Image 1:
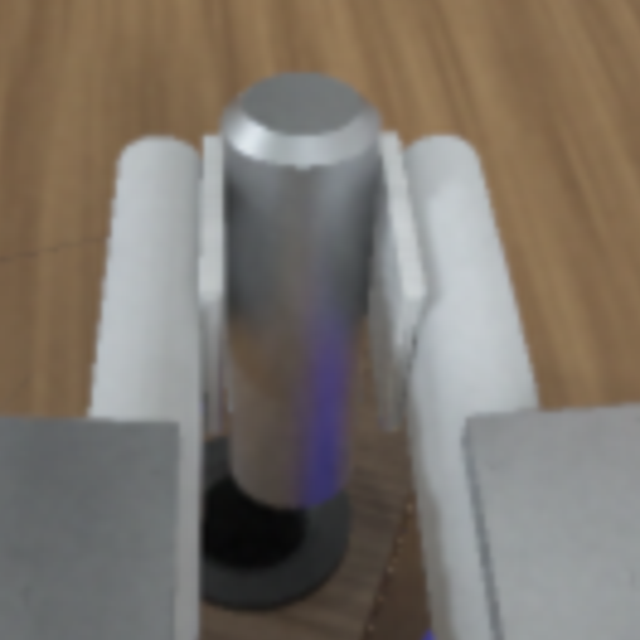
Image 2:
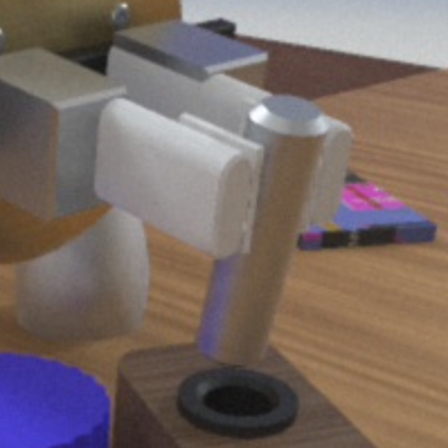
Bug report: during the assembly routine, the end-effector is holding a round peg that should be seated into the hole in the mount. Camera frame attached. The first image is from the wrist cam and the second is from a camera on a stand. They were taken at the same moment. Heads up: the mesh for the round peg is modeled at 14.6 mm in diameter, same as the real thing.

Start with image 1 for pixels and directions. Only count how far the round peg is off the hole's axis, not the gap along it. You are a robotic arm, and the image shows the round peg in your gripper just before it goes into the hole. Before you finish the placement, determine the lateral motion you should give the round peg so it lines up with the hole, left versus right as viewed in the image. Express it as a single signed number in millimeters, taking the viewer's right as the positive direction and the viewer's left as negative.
-4.9 mm
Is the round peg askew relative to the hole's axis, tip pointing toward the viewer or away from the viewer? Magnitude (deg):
toward, 8 degrees
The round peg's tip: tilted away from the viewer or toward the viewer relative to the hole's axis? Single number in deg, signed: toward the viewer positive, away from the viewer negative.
8
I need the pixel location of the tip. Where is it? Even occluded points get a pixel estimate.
(292, 468)
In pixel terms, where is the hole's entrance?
(251, 514)
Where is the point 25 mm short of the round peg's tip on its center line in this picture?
(296, 319)
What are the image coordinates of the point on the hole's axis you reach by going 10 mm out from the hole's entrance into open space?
(250, 476)
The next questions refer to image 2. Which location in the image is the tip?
(228, 352)
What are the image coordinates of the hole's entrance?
(238, 395)
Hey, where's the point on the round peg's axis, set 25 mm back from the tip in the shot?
(256, 242)
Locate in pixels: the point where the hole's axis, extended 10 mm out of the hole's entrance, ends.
(244, 353)
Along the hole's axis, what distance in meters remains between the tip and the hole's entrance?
0.0117 m
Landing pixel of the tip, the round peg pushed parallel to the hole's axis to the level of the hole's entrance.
(221, 402)
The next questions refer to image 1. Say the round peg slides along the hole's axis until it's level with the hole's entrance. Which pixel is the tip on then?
(289, 514)
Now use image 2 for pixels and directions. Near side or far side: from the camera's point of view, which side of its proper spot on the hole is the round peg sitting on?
Near side
